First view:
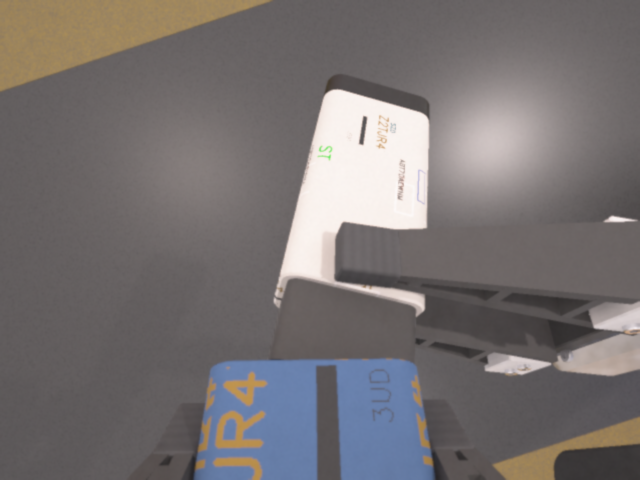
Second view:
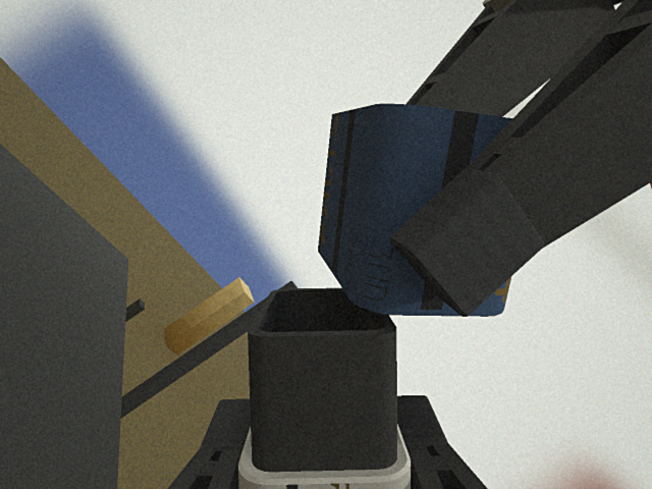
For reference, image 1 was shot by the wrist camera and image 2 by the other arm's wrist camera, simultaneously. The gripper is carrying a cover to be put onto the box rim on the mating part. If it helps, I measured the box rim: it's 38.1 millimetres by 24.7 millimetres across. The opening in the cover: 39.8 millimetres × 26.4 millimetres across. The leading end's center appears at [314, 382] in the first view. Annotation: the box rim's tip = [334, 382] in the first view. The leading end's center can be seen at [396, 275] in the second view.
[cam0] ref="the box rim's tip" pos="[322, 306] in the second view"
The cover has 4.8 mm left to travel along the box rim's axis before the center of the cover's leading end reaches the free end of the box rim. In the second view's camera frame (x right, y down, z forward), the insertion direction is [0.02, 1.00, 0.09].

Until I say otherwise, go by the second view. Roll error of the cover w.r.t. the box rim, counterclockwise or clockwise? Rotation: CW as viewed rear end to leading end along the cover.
counterclockwise

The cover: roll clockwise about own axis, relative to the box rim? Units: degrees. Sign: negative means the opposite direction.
-11.4

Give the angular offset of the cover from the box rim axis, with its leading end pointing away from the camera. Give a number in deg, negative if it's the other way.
8.3

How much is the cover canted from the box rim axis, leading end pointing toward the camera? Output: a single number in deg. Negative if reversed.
-8.3

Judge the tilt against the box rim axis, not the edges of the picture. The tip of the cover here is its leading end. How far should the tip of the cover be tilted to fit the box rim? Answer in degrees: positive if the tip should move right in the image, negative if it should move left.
+7.7°

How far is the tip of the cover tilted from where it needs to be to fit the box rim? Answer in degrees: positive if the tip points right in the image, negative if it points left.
-7.7°
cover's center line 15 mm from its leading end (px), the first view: [314, 456]

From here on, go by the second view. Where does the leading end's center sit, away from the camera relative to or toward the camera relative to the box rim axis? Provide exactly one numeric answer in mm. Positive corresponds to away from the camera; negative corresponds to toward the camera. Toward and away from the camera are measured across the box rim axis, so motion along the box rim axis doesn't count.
9.6

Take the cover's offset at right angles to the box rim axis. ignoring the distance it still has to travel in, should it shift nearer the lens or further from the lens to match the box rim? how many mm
nearer the lens, 9.6 mm
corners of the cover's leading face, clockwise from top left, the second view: [313, 246], [417, 251], [518, 317], [359, 315]
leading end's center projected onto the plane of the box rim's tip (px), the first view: [317, 362]

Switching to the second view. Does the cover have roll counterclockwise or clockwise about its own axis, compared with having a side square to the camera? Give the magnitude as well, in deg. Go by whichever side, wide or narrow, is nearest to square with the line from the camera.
counterclockwise, 24.1 deg

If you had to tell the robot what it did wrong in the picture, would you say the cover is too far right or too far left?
I'd say it's too far right.
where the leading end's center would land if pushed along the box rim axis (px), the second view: [396, 296]
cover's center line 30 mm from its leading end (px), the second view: [418, 136]
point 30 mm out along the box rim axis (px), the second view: [319, 156]

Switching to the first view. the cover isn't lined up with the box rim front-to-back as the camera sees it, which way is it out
forward, toward the camera

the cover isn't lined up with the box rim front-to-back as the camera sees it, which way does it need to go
back, away from the camera
